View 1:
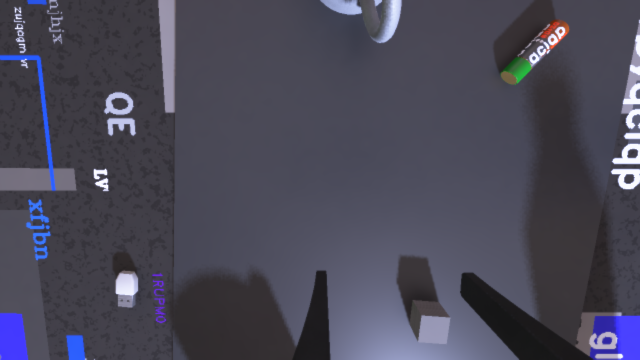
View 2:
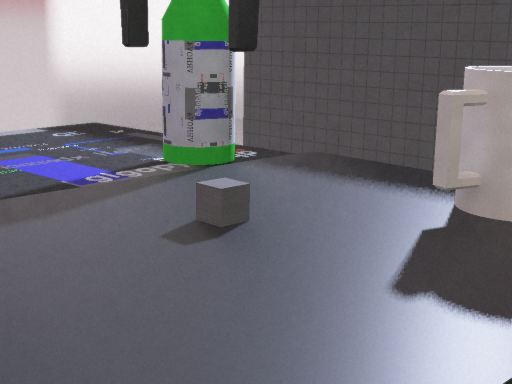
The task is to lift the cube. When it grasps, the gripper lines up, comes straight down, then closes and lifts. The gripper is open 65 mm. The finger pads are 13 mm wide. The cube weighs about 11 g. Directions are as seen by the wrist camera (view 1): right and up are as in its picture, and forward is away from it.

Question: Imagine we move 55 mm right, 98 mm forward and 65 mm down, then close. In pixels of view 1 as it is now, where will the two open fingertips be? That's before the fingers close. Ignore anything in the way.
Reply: (391, 320) and (471, 321)

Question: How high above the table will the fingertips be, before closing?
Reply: 14 mm

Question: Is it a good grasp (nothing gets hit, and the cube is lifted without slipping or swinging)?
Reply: Yes

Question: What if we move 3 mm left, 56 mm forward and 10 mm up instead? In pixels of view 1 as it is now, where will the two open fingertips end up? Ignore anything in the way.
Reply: (320, 237) and (416, 239)

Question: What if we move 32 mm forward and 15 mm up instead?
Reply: (325, 236) and (434, 238)
